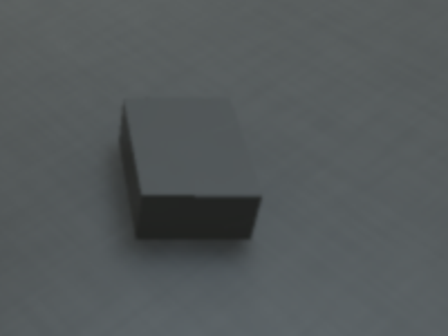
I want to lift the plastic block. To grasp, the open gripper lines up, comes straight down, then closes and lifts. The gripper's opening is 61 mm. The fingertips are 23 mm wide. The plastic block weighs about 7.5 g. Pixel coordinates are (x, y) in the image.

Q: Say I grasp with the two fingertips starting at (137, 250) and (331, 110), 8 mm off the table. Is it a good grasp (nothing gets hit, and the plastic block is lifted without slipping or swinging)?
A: Yes
